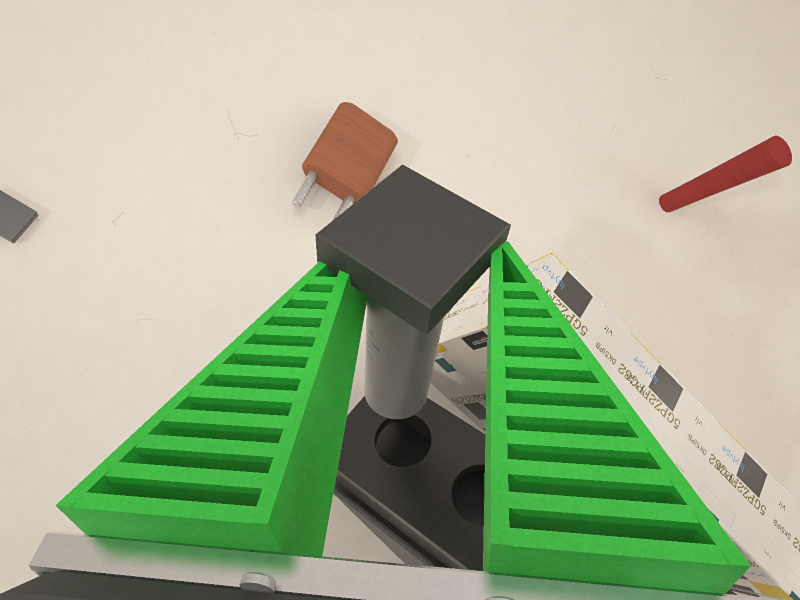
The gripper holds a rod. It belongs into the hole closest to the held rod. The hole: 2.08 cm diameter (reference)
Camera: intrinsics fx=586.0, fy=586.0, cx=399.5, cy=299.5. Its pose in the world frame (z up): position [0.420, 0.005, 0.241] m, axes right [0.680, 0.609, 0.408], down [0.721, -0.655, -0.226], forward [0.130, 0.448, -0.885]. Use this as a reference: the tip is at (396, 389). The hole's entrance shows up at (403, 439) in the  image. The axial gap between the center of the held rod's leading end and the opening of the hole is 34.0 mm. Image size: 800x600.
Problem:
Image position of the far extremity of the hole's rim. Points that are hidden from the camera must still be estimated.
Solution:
(398, 414)

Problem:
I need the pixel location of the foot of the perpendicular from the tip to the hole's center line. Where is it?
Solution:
(394, 393)

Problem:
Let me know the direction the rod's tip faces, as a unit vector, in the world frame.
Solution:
[0.50, -0.08, -0.87]

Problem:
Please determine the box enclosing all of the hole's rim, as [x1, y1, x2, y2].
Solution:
[374, 413, 431, 467]

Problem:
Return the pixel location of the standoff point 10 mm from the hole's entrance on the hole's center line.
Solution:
(400, 427)

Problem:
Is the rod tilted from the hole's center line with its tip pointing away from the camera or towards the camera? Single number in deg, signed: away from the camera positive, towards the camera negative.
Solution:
+2

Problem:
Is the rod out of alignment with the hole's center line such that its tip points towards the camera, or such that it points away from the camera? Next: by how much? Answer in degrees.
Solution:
away, 2°

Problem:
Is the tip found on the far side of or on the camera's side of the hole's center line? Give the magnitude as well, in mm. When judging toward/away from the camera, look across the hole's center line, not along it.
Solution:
far side, 1.4 mm

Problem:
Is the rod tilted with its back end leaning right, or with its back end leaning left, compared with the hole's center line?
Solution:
right

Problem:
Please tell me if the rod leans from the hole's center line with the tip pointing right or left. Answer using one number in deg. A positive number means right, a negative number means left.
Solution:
-8

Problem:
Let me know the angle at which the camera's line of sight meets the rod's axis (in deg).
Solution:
29°

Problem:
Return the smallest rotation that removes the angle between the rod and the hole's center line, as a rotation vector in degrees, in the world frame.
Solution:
[4, -7, 3]

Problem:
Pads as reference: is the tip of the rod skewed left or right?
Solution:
left

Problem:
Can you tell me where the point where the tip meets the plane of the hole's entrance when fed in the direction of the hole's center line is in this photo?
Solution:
(404, 435)

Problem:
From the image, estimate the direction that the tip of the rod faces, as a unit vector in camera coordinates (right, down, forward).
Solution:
[-0.06, 0.60, 0.80]

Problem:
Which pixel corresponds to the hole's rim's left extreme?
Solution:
(374, 444)
